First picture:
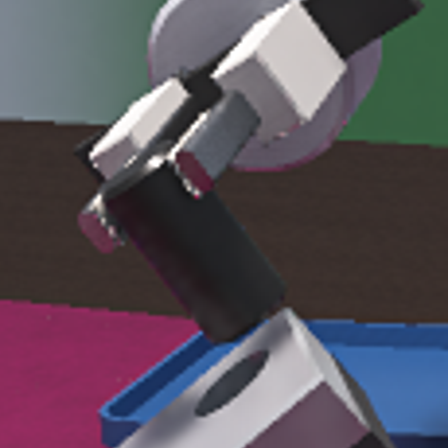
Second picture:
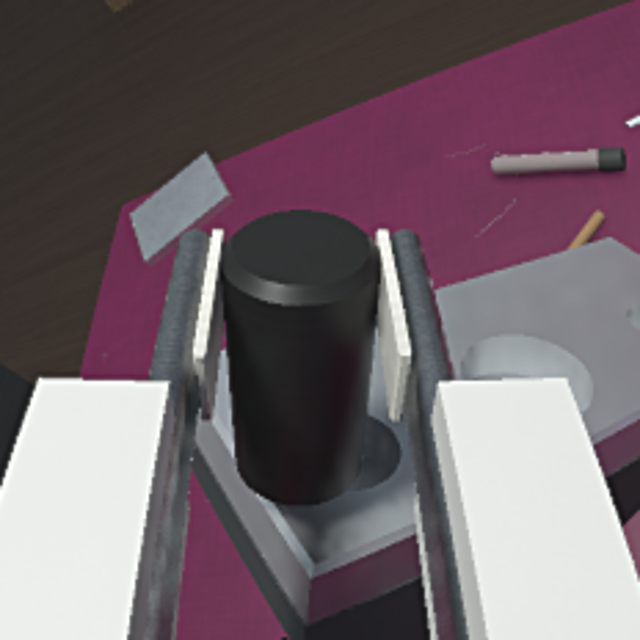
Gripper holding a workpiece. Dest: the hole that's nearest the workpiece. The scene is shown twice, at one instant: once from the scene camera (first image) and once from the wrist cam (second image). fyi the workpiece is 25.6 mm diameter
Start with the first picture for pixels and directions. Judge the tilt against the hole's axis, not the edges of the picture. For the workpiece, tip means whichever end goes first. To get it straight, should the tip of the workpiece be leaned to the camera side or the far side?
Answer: Lean it 2.3° to the far side.
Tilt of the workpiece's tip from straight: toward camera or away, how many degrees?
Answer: Toward, 2.3°
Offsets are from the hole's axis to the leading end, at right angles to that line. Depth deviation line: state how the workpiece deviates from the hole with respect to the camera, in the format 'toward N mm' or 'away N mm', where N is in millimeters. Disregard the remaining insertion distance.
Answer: away 4.7 mm
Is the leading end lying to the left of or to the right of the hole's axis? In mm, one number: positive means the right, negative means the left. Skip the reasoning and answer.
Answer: 15.3
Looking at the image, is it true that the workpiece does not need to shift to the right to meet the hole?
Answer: Yes
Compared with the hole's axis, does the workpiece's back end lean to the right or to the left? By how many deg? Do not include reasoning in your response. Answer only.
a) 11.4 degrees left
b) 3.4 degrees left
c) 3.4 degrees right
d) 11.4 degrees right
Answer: c
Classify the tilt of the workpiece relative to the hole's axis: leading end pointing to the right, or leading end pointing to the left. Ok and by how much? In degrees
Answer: 3.4 degrees left
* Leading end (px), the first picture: (252, 318)
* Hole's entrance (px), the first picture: (232, 383)
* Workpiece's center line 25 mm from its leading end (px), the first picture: (196, 246)
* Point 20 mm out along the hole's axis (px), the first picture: (184, 328)
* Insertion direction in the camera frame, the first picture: [0.61, 0.75, 0.24]
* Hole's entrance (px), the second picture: (343, 448)
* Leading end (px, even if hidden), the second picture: (299, 461)
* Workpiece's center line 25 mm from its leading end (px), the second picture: (299, 372)
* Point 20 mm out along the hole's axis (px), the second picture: (350, 380)
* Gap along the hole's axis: 8.3 mm
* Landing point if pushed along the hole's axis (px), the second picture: (297, 488)
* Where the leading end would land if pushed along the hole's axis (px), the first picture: (272, 341)
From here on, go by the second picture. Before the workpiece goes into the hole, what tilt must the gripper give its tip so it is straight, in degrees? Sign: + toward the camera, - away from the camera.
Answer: +3.9°
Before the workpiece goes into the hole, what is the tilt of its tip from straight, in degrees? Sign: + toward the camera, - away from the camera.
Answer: -3.9°
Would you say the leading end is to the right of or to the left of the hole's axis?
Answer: Left
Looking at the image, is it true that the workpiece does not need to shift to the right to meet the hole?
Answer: No
